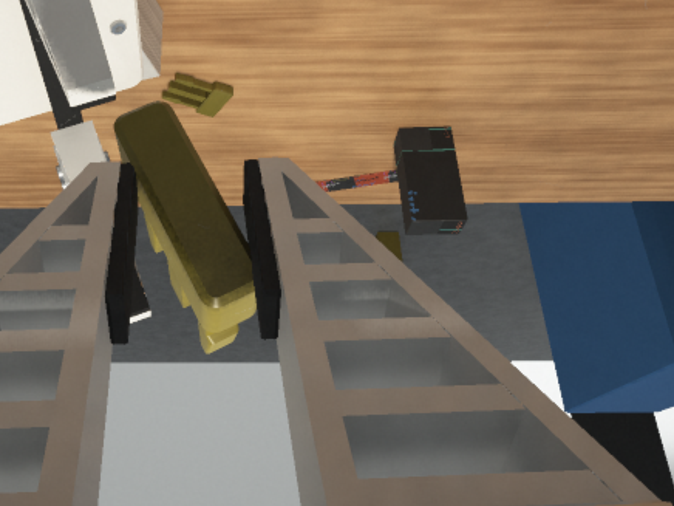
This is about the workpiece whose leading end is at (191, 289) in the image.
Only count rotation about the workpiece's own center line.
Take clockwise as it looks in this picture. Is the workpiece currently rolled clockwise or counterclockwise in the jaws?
Counterclockwise
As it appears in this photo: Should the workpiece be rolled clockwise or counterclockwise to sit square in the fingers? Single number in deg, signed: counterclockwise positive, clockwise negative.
-24
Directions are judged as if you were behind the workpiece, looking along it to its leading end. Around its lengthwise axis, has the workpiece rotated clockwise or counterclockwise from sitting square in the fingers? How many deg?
Counterclockwise, 24 degrees
